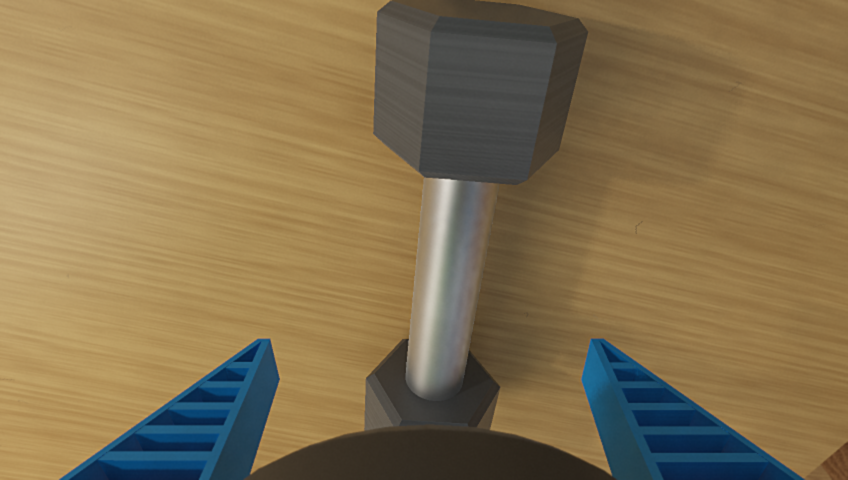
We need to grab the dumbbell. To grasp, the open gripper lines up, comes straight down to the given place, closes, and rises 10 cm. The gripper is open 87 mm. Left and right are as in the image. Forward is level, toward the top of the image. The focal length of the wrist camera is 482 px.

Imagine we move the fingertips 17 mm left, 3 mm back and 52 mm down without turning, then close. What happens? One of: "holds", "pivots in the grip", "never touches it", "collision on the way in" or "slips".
holds

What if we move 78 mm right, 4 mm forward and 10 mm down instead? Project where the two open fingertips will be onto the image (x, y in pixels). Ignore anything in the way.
[547, 325] and [847, 325]
